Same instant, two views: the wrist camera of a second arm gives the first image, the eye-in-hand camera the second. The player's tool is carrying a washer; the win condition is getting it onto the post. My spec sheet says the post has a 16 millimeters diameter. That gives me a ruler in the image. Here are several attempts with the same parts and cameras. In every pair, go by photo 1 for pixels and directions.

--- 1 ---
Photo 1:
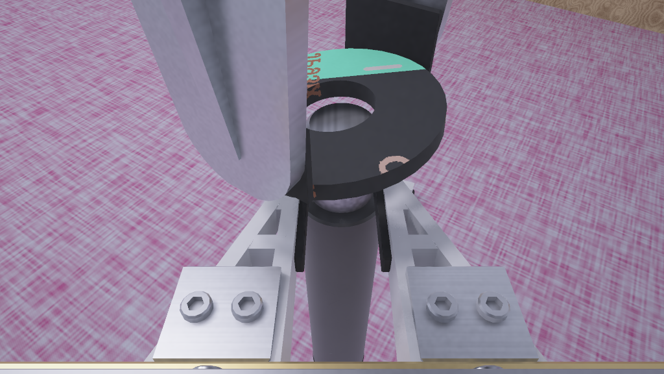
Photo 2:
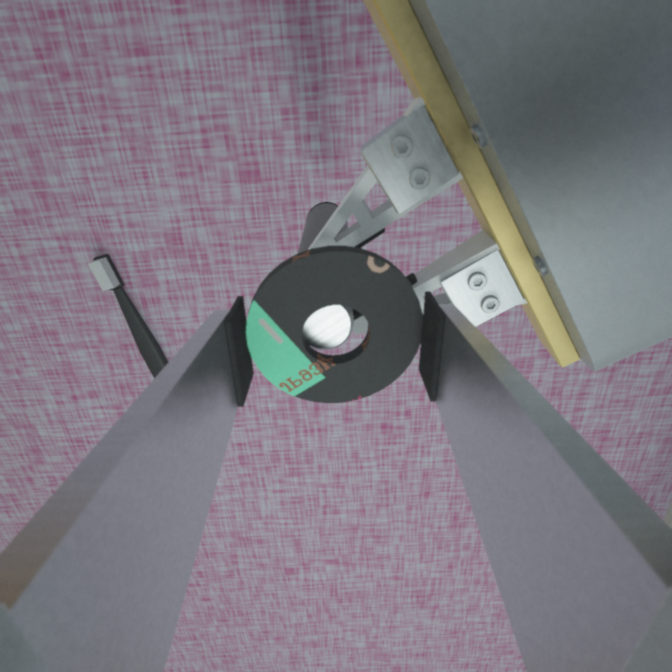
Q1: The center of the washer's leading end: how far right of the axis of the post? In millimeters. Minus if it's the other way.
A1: -1.4

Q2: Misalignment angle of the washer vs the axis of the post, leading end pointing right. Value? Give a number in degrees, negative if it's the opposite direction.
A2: +6
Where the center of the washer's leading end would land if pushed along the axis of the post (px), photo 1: x=335, y=130
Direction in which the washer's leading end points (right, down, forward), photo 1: [0.11, 0.68, 0.72]
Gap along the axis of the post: 2.5 mm

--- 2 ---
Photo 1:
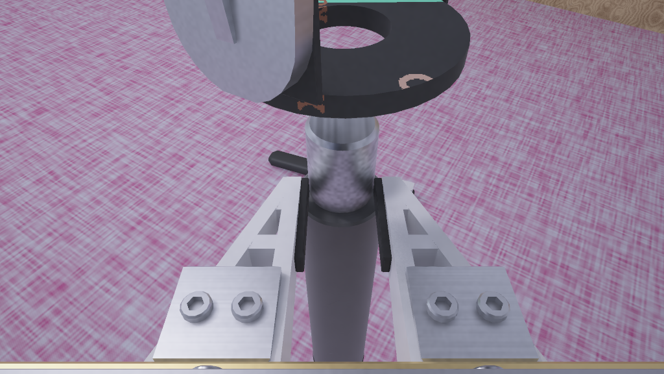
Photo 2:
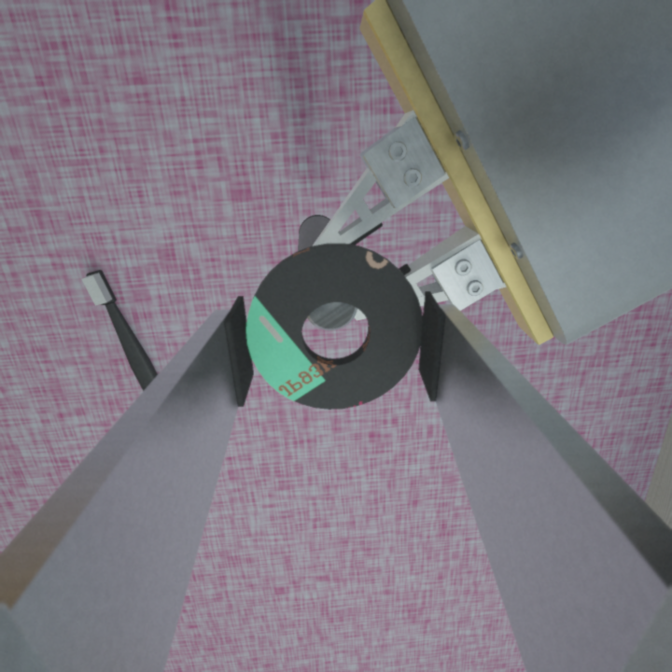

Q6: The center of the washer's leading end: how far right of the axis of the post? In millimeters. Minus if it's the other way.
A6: 0.0

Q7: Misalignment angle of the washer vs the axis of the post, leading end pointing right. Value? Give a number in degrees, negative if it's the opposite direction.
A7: 0
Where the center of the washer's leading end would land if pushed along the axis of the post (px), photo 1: x=342, y=122
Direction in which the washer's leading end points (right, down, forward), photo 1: [0.01, 0.69, 0.72]
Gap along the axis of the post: 17.1 mm

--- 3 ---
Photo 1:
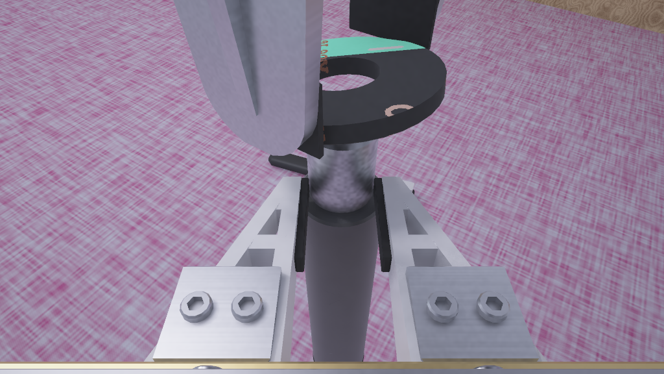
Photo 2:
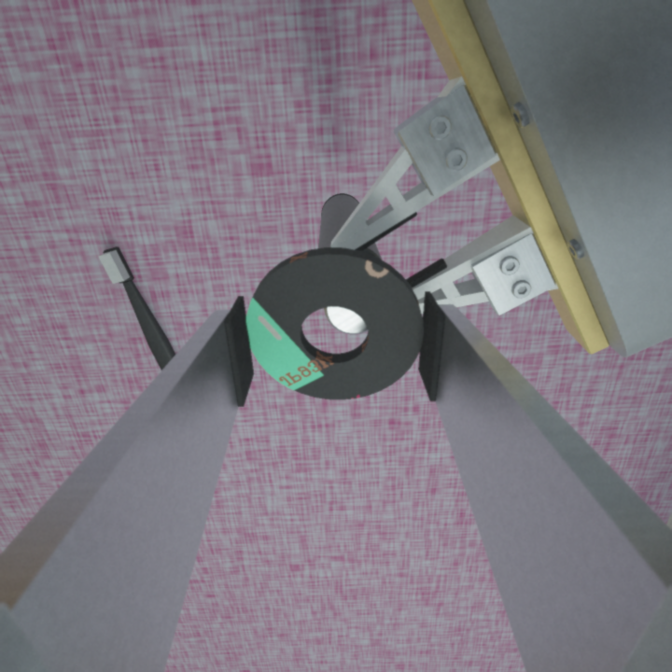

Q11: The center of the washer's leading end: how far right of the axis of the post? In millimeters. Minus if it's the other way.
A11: -0.1

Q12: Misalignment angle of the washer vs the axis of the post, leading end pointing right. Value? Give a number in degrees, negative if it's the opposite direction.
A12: +5
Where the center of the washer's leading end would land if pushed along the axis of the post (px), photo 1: x=342, y=104
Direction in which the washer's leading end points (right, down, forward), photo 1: [0.09, 0.78, 0.62]
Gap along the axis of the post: 3.7 mm

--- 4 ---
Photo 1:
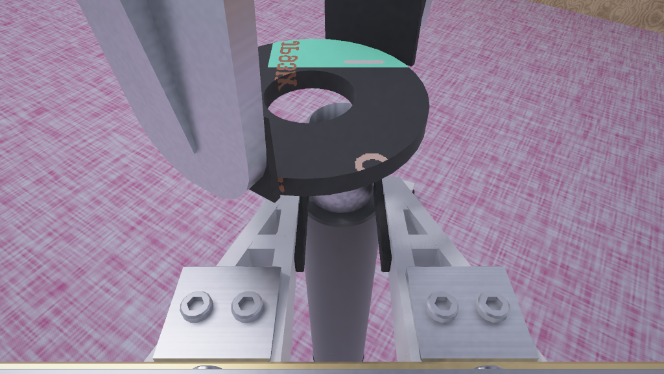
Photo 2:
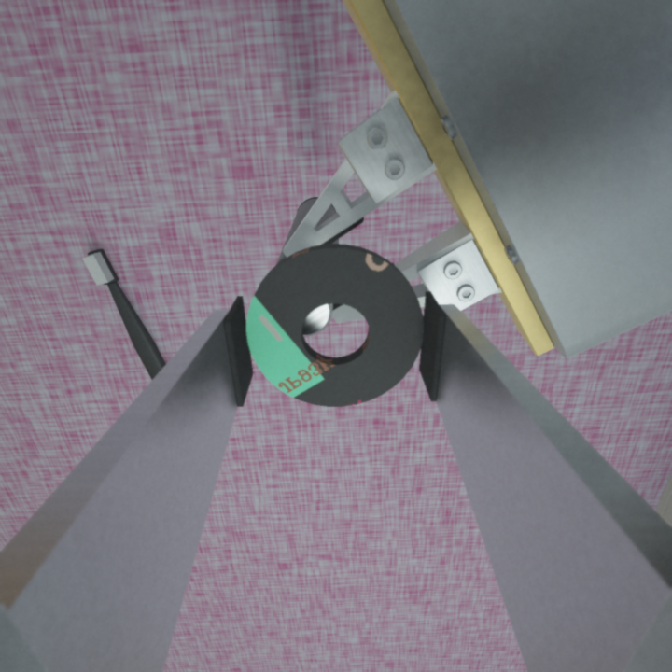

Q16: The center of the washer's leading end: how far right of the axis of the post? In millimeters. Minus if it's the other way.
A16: -6.3

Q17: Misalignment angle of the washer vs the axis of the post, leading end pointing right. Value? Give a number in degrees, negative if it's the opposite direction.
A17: 0
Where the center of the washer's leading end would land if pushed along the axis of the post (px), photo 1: x=312, y=141
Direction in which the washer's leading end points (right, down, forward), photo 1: [0.00, 0.70, 0.72]
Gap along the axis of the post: 7.0 mm

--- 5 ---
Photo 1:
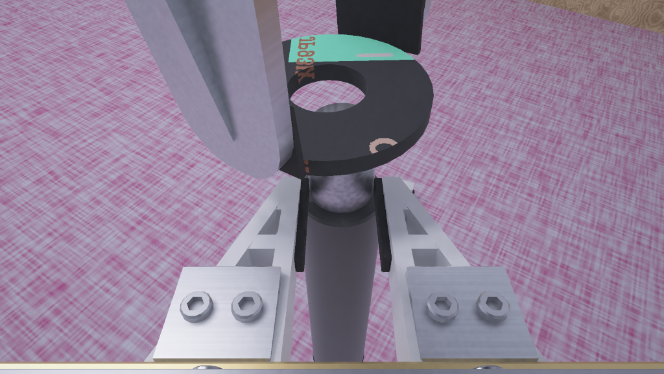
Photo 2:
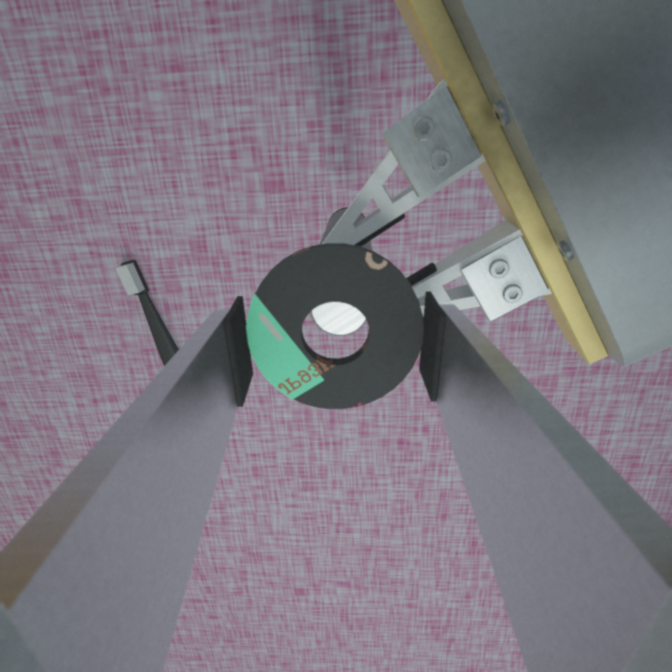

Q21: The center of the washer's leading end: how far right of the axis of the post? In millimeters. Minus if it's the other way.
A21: -3.0

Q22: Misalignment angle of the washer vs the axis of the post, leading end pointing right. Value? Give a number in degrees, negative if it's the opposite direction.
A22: +1
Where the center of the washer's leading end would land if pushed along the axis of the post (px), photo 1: x=328, y=112
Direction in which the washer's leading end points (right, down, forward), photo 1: [0.02, 0.67, 0.74]
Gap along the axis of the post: 2.6 mm
